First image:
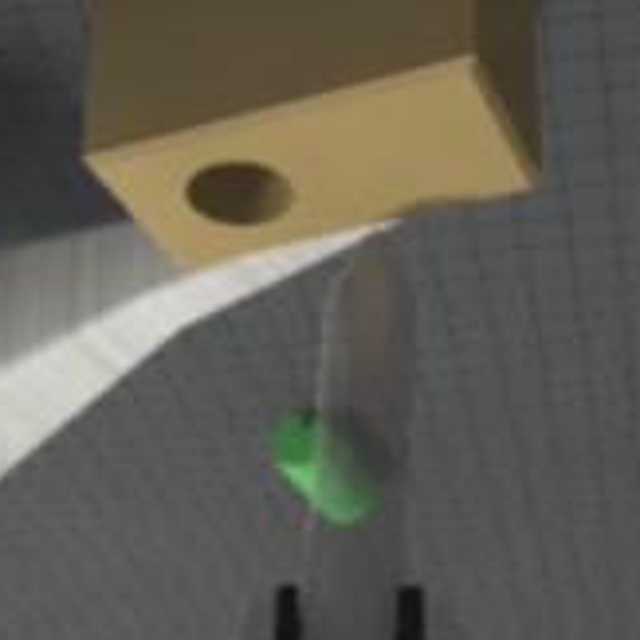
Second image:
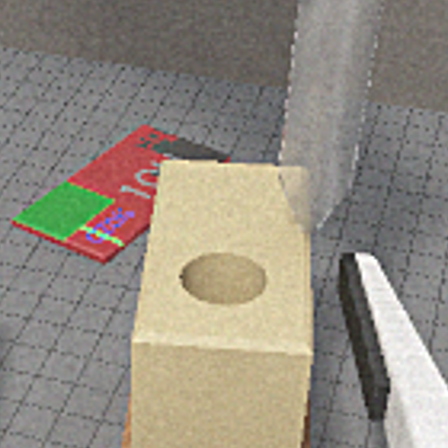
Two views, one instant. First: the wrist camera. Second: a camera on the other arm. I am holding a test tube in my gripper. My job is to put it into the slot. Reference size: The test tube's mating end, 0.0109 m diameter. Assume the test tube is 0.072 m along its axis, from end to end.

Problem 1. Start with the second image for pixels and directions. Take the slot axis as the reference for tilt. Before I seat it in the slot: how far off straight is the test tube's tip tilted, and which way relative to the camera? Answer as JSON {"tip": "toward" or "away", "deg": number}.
{"tip": "away", "deg": 4.2}

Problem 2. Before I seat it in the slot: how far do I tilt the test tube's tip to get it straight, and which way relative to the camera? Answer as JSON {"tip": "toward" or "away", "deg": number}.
{"tip": "toward", "deg": 4.2}

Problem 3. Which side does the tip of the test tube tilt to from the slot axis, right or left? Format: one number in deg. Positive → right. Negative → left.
-1.3

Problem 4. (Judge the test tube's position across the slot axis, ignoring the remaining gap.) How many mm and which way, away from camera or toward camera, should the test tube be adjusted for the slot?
13 mm toward the camera.

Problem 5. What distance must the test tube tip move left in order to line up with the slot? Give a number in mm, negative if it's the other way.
12
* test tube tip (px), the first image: (376, 234)
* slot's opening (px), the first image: (239, 194)
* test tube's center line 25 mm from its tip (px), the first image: (363, 419)
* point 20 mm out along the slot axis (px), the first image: (235, 340)
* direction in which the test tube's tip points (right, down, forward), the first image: [0.07, -0.94, 0.32]
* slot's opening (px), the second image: (223, 278)
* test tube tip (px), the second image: (307, 228)
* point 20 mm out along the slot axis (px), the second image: (230, 161)
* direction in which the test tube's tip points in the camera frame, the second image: [-0.01, 0.74, 0.67]
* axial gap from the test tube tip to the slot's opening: 1 mm
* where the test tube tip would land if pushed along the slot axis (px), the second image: (307, 234)
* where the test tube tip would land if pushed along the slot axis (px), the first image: (376, 226)

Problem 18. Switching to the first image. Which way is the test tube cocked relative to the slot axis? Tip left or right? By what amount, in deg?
3.4° right

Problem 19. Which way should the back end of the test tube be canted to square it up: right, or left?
It should be canted right.

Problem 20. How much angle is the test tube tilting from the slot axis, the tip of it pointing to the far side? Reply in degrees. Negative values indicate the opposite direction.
-2.7

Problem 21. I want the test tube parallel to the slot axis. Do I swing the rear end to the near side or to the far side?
near side

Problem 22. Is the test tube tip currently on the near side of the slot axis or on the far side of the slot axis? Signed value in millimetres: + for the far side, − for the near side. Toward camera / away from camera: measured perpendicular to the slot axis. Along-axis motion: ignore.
6

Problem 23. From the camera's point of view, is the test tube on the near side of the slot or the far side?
The far side.
